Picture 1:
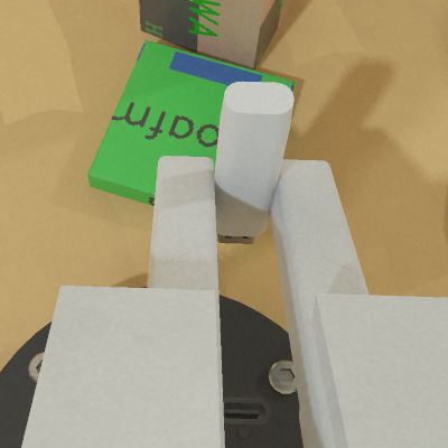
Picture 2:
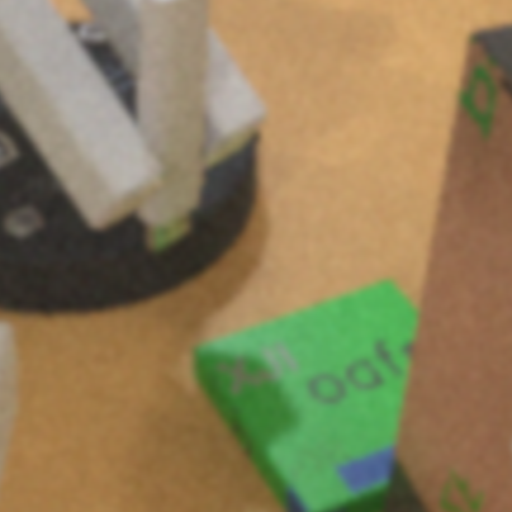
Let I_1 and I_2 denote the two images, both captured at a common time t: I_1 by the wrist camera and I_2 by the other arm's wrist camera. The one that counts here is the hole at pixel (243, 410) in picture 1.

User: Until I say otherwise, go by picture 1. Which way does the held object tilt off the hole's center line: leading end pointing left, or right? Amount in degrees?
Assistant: 1° right
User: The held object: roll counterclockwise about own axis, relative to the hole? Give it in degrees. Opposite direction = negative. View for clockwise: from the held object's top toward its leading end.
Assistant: 0
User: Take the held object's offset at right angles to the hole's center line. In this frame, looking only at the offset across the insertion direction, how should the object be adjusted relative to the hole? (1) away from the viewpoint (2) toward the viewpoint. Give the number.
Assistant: 2
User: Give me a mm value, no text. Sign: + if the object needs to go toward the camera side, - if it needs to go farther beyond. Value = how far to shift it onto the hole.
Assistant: 31.9
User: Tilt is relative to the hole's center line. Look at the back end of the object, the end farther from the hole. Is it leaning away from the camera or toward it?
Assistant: Away
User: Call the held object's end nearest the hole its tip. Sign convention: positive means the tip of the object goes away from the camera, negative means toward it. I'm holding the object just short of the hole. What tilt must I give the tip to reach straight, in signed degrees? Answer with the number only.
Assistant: 3
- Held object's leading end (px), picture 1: (236, 238)
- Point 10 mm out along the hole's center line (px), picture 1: (247, 400)
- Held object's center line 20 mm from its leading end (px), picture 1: (243, 190)
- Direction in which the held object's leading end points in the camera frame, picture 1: [-0.01, 0.47, 0.88]
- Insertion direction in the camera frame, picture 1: [-0.01, 0.42, 0.91]
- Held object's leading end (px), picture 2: (167, 237)
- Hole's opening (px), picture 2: (38, 191)
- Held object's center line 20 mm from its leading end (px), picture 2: (170, 143)
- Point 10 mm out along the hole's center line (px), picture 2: (33, 147)
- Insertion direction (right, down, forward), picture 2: [0.02, 0.66, 0.75]
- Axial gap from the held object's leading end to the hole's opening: 8.5 mm
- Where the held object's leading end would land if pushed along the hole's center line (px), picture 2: (168, 275)
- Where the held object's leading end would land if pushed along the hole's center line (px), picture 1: (233, 254)
